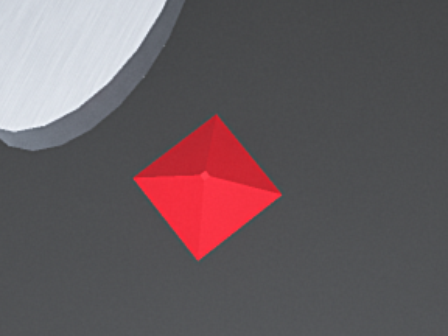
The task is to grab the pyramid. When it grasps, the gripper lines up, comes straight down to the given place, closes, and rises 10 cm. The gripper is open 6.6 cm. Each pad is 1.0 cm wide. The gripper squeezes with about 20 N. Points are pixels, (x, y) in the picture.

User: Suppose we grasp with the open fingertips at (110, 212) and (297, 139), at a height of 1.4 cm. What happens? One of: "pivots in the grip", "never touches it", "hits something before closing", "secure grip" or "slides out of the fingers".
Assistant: slides out of the fingers
